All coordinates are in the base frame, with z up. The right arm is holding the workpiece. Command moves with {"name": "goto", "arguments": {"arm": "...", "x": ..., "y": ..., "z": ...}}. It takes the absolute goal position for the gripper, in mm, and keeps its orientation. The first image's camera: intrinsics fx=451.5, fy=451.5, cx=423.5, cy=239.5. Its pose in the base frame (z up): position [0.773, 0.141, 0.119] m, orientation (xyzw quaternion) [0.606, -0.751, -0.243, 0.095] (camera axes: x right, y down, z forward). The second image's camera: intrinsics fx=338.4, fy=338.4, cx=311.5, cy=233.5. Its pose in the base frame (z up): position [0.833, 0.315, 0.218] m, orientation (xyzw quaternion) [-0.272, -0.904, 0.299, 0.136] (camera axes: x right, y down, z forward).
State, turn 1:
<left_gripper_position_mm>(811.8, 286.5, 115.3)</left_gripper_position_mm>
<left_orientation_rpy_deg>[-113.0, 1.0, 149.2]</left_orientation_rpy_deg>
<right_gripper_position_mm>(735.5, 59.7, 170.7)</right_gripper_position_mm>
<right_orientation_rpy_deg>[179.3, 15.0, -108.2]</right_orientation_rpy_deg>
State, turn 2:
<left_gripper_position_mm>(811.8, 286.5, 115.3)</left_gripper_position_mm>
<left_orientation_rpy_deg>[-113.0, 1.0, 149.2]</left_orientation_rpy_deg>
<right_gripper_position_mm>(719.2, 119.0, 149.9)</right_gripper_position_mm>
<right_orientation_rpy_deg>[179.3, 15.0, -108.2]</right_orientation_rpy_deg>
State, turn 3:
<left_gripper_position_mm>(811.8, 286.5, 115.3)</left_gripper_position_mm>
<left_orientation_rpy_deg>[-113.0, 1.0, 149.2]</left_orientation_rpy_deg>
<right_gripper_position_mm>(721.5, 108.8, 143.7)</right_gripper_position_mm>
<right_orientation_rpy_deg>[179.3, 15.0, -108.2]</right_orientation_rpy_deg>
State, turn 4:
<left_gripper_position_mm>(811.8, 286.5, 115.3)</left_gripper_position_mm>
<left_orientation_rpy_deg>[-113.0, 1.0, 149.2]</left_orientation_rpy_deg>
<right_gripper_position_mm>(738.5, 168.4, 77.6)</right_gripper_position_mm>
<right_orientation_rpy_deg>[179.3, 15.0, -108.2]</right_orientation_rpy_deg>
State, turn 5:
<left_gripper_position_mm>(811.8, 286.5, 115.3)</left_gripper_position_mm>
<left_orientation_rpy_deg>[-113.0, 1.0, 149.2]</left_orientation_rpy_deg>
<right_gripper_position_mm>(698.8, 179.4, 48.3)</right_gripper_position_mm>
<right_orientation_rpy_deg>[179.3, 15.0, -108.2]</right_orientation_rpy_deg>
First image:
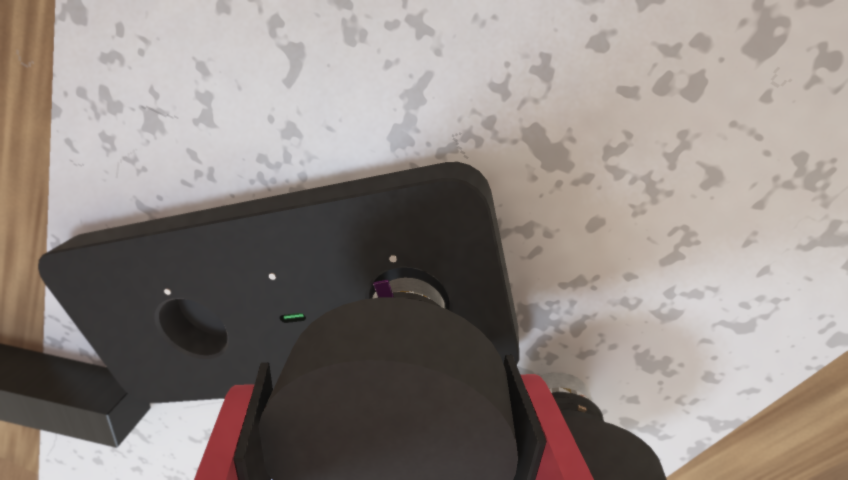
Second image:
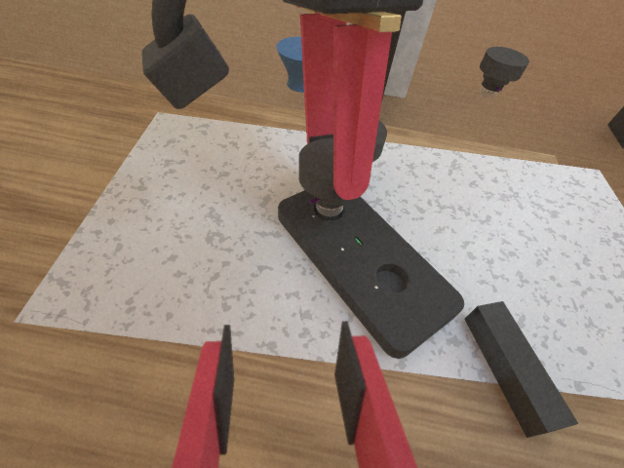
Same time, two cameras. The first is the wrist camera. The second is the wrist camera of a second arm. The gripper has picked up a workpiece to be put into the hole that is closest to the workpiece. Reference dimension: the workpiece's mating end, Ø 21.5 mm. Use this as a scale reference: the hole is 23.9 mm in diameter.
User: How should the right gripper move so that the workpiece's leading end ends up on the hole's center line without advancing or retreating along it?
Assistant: {"name": "goto", "arguments": {"arm": "right", "x": 699.2, "y": 179.5, "z": 48.3}}
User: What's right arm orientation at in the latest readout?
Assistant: [179.3, 15.0, -108.2]
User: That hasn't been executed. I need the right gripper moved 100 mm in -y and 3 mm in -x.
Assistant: {"name": "goto", "arguments": {"arm": "right", "x": 695.8, "y": 79.4, "z": 48.3}}
